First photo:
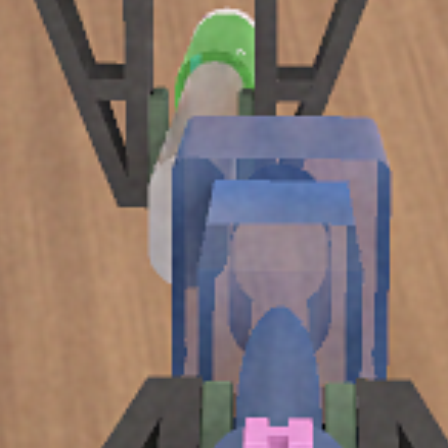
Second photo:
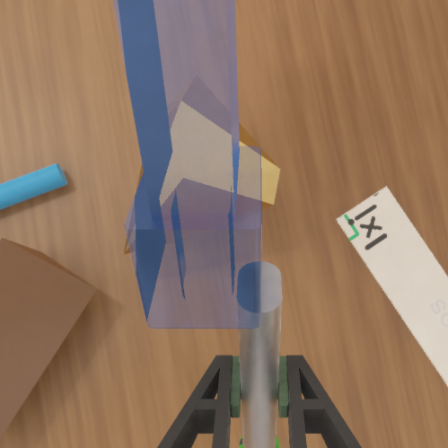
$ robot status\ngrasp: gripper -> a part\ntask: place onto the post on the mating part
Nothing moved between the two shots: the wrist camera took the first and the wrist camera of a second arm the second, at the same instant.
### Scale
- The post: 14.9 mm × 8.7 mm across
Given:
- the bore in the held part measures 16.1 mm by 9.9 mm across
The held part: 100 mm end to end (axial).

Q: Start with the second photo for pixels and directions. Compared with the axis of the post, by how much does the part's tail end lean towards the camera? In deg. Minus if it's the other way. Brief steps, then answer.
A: If it were straight, the part would be seen about 48° from end-on
It's seen about 48° from end-on
Its tail end leans 48 - 48 = 0°
=> 0

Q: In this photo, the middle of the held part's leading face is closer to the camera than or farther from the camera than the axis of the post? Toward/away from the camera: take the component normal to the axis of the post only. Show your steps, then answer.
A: The second photo: leading end at x=209, y=279, post at x=259, y=285
The first photo: leading end at x=280, y=236, post at x=188, y=221
Let g be the gap along the axis, d the offset away from the second photo's camera, and s the offset to the right in the second photo
s ≈ -9.7 mm
In the second photo it looks 1.3 mm out along the axis: 0.73 g + 0.68 d + 0.05 s = 1.3
In the first photo it looks -0.6 mm out along the axis: 0.25 g + 0.93 d + 0.28 s = -0.6
Solving: g = 0.4 mm, d = 2.2 mm
=> farther

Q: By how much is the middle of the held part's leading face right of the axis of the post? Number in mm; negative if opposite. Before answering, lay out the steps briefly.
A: Leading end at x=209, y=279, post at x=259, y=285
Gap along the axis ≈ 0.4 mm
Pushed straight on, it lands at x=209, y=280
Its miss has a component of 49.6 px left
Scale that way ≈ 5.09 px/mm
Offset = 49.6 / 5.09 = 9.7 mm
=> -9.7
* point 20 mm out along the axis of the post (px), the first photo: x=176, y=273
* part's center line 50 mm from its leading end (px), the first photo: x=278, y=404
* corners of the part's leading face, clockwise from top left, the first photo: x=185, y=114, x=378, y=116, x=373, y=356, x=185, y=354
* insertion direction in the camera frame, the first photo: [0.01, -0.15, 0.99]
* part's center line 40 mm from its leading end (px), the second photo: x=190, y=70
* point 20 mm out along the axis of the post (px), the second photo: x=259, y=198
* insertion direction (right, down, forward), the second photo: [0.00, 0.76, 0.65]
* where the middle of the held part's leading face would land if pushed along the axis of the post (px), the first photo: x=280, y=235

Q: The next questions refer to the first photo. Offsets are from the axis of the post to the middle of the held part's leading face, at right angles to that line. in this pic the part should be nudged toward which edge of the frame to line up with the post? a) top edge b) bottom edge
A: a

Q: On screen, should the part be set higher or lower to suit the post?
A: higher
